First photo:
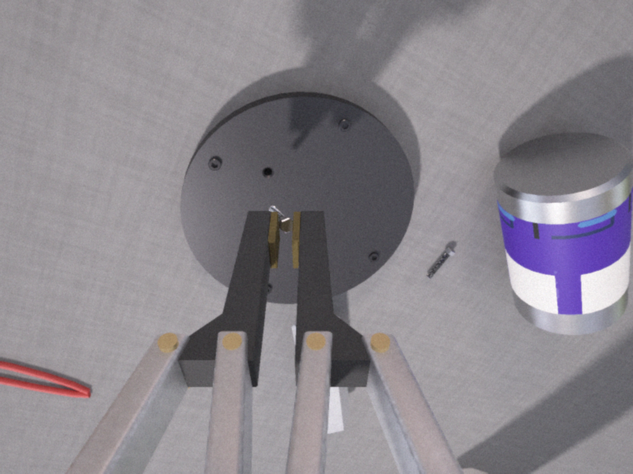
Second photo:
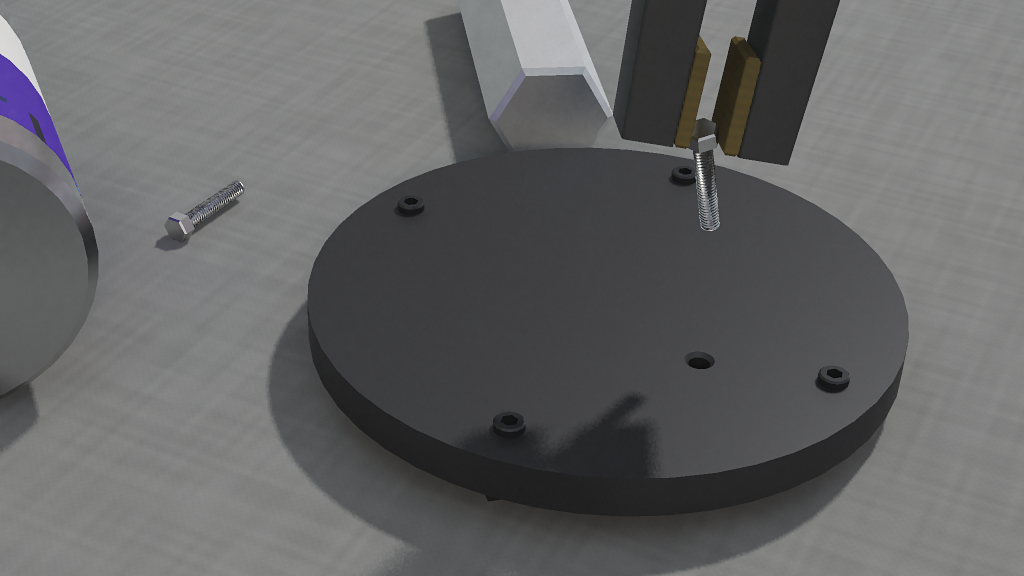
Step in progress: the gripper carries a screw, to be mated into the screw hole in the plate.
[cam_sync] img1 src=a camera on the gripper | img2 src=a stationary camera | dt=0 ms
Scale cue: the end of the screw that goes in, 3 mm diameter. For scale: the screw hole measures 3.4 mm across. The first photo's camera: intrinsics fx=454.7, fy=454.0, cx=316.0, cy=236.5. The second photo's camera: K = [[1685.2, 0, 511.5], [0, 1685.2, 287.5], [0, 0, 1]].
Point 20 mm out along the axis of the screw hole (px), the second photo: (711, 252)
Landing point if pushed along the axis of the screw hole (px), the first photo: (268, 183)
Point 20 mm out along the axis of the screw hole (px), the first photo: (272, 195)
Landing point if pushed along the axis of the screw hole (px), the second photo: (696, 343)
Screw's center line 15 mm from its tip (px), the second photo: (703, 150)
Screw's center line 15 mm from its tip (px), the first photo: (284, 221)
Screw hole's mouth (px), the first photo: (268, 172)
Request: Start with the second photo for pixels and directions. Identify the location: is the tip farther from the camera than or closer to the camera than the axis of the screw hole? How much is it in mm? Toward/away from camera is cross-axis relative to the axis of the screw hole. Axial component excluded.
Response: Farther, 5 mm
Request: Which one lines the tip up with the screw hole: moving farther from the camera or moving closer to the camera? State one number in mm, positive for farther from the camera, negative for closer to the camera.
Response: -5
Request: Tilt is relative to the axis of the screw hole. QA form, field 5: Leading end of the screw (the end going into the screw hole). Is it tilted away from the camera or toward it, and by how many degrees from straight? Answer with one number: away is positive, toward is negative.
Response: 13°
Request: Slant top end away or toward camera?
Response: away
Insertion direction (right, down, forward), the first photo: [-0.16, -0.53, 0.83]
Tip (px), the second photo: (710, 225)
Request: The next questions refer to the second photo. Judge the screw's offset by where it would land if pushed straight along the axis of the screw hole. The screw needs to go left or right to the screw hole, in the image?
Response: Right
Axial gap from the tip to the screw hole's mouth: 22 mm
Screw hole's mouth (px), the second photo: (699, 360)
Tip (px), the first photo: (272, 209)
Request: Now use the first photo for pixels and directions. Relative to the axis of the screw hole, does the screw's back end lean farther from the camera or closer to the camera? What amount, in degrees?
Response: Closer, 10°
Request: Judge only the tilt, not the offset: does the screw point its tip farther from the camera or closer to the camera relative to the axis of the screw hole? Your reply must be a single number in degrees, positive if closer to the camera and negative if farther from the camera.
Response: -10
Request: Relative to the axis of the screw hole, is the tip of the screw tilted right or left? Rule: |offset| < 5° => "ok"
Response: Left
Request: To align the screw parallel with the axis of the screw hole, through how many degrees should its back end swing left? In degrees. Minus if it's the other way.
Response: 12
